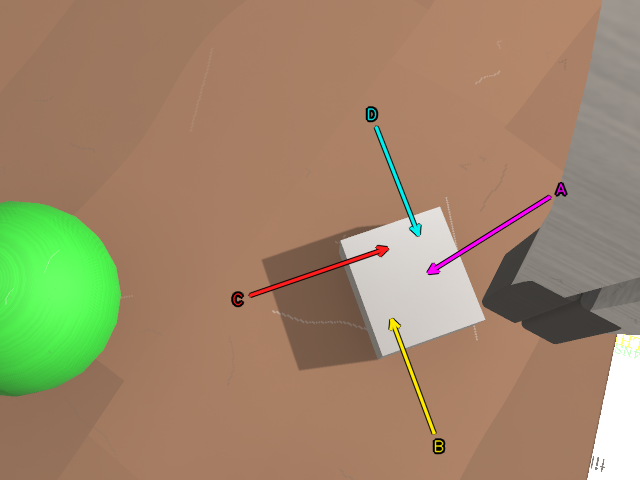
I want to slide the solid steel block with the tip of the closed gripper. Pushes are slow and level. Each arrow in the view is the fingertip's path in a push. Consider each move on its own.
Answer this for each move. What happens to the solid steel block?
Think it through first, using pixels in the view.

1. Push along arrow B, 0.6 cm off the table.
Center of mass: (408, 284)
Path: (434, 433) to (392, 320)
Looking along the push, its line passes 1.0 cm left of the center of mass.
Pushing on the left turns it clockwise.
Answer: It slides, and turns clockwise by about 20° (seen from above).

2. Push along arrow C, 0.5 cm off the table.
Center of mass: (408, 284)
Path: (250, 295) to (386, 248)
Looking along the push, its line passes 1.6 cm left of the center of mass.
Pushing on the left turns it clockwise.
Answer: It slides, and turns clockwise by about 35° (seen from above).
